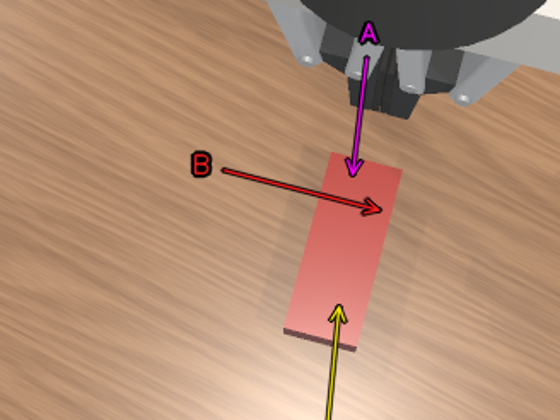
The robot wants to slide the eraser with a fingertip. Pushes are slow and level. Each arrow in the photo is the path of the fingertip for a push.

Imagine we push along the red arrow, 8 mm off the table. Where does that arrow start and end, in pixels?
From (223, 170) to (378, 210)

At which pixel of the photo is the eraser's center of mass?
(343, 251)

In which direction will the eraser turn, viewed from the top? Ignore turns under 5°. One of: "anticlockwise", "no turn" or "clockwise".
clockwise
